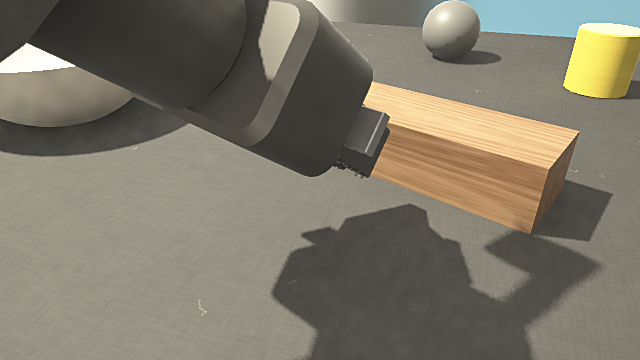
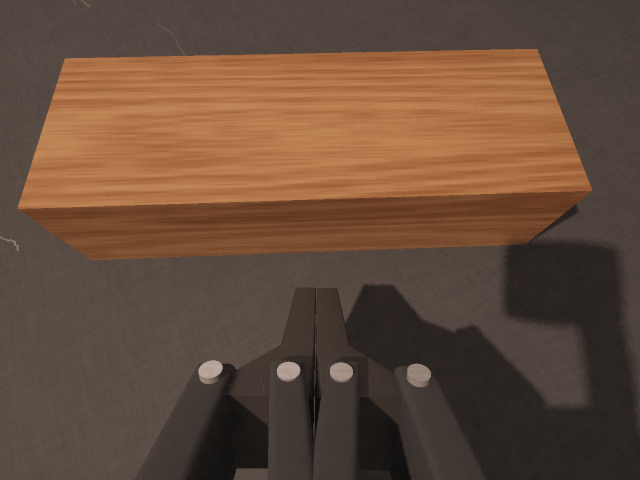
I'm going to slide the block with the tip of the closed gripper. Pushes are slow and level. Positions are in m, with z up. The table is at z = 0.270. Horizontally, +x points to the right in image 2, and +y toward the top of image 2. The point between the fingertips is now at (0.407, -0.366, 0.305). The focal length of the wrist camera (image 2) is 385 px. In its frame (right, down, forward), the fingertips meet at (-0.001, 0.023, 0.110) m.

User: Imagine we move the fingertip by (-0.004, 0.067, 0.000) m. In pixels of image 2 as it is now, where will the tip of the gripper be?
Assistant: (306, 134)

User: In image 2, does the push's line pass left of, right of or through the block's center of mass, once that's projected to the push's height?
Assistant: Through it

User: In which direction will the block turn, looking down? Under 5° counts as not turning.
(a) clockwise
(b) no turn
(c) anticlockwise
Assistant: b

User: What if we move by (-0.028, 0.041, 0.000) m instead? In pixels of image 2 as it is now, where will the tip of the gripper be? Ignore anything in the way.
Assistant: (231, 196)

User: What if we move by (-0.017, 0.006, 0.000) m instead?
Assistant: (257, 298)
